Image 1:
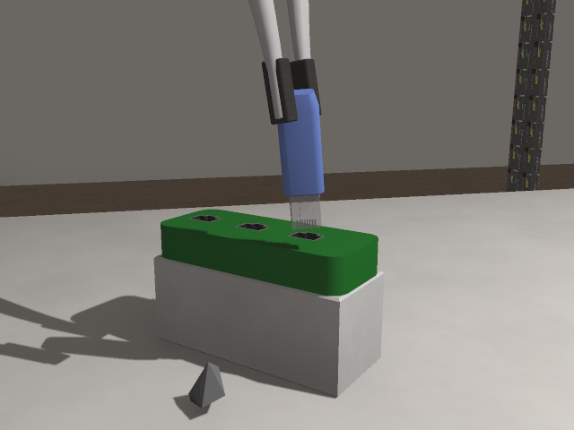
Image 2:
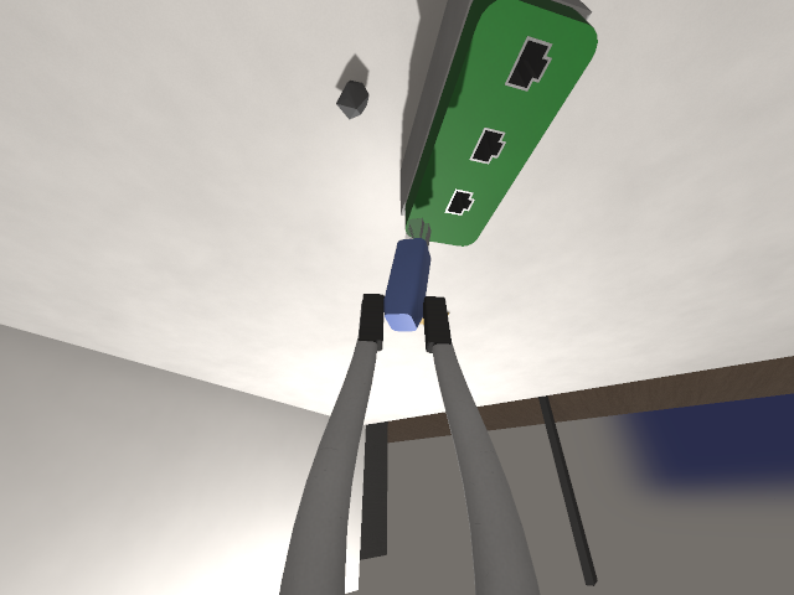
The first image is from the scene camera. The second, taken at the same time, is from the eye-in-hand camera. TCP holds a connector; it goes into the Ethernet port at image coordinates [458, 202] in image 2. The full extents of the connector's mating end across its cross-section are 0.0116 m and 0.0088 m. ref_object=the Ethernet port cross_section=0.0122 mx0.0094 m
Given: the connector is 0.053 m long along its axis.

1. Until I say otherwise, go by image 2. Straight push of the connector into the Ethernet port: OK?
Not yet. Swing the connector's rear end 9.4 degrees to the right and 3.6 degrees away from the viewer, pivoting on its tip. Roll it 30.6 degrees clockwise, as seen from its rear end. Move the connector 0.020 m to the right and 0.003 m toward the viewer. Then slide it straight in.
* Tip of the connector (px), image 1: [306, 225]
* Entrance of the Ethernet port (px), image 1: [305, 236]
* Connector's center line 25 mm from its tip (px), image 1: [302, 165]
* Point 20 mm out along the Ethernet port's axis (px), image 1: [306, 191]
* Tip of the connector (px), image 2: [418, 227]
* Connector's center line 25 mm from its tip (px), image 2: [411, 267]
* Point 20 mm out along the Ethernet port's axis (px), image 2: [463, 232]
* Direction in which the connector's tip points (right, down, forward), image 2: [0.17, -0.80, 0.57]
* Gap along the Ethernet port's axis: 0.010 m
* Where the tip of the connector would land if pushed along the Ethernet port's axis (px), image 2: [417, 213]
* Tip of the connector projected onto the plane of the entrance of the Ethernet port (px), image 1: [306, 249]
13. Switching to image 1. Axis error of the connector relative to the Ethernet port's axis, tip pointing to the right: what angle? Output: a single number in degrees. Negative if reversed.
4.6
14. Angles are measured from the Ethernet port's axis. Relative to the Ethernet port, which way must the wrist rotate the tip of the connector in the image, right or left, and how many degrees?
Left, 4.6 degrees
